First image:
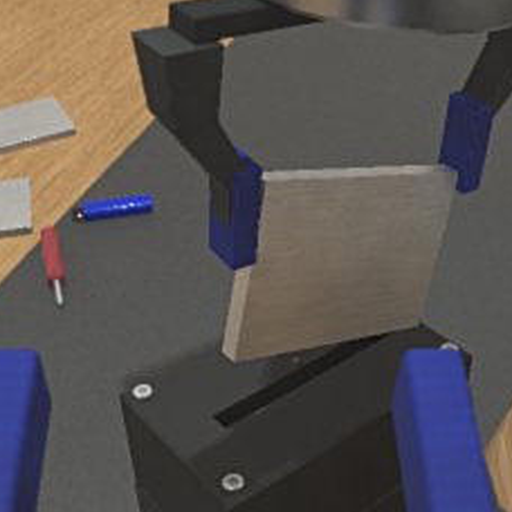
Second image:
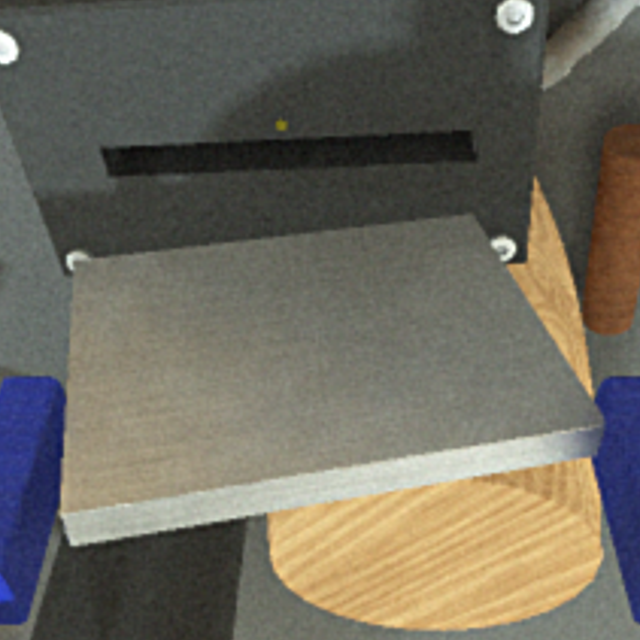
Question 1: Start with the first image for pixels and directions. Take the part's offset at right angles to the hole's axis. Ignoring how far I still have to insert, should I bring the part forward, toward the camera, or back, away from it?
I should bring it back.
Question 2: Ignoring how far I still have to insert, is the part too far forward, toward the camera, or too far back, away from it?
It's too far forward.
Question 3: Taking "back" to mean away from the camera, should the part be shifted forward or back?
back
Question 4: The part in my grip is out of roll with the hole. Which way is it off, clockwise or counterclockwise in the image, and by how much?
Clockwise, by 5.2°.
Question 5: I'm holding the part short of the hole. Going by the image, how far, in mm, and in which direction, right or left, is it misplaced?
5.3 mm, right
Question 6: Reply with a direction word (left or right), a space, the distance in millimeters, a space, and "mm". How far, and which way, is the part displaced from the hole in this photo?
right 5.3 mm
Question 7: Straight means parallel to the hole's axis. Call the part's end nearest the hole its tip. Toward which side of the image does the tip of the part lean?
Left
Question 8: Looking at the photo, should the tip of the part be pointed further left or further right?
It should be pointed further right.
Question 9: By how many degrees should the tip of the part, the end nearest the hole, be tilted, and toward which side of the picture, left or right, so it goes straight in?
10.9° to the right
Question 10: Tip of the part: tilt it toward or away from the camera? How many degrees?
Away, 11.4°
